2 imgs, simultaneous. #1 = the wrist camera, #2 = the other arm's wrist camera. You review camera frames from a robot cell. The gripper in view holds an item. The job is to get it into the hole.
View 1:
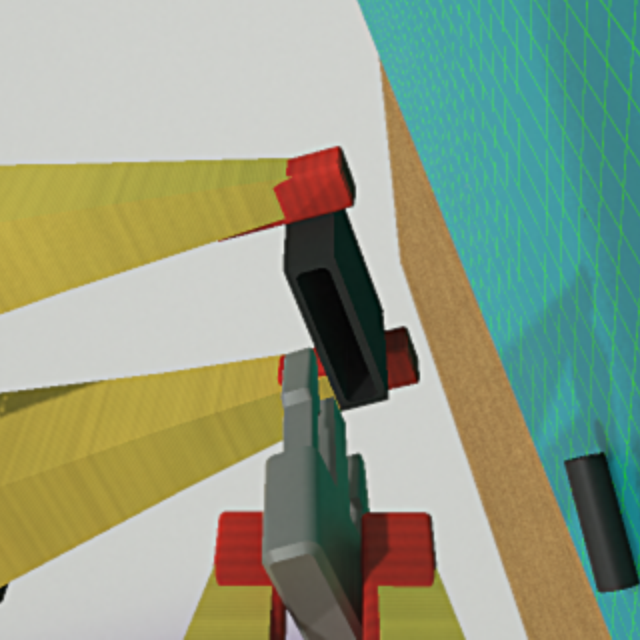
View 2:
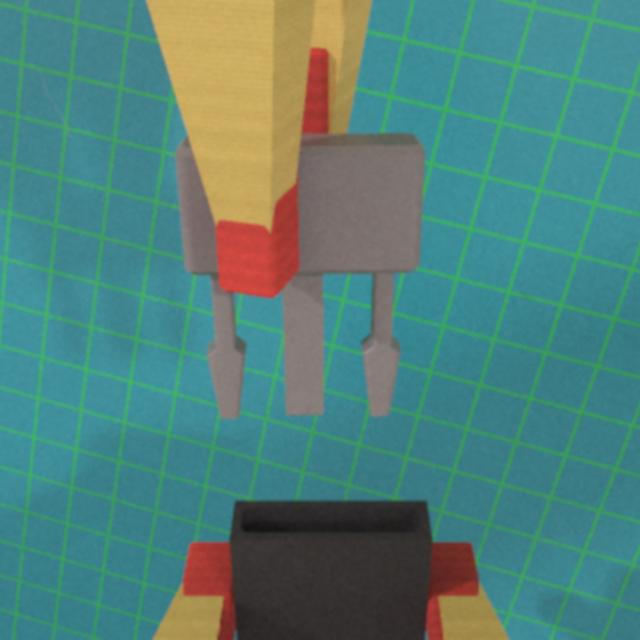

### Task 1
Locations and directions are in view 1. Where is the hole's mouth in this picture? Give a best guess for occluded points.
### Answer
(337, 337)

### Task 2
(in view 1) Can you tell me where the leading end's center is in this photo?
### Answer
(325, 411)

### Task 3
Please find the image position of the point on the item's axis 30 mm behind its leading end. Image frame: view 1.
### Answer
(330, 564)

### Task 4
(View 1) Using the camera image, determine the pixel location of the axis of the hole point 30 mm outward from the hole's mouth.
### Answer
(338, 460)

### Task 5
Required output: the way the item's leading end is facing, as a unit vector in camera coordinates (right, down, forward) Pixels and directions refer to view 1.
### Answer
[-0.02, -0.48, 0.88]

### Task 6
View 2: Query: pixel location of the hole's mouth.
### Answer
(330, 519)

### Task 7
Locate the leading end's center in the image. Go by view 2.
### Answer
(305, 408)

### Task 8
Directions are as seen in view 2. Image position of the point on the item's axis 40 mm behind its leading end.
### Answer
(300, 152)

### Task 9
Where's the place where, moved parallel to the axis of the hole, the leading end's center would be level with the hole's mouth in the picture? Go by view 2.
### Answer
(307, 523)

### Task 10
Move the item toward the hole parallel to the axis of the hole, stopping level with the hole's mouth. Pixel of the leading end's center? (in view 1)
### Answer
(326, 321)

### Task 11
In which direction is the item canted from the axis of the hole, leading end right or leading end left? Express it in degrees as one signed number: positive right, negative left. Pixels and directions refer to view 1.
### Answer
-1

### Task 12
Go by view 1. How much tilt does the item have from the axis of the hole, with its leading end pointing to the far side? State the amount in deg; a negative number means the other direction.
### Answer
0

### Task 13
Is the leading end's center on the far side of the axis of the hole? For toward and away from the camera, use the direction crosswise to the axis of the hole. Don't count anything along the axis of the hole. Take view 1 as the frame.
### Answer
no

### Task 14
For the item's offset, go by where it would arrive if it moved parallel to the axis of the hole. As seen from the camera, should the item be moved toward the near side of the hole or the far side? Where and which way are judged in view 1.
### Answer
far

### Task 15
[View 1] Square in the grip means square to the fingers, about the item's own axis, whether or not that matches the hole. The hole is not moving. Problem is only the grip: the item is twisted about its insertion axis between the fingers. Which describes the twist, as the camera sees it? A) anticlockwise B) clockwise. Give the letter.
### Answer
A

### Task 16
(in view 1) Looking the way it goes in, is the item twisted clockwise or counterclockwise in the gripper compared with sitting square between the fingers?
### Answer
It's twisted counterclockwise in the gripper.

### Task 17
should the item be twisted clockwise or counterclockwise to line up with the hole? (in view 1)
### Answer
clockwise

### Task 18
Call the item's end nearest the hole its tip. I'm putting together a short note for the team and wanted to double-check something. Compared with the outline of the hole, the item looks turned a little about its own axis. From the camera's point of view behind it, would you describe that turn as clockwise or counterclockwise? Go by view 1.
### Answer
Counterclockwise
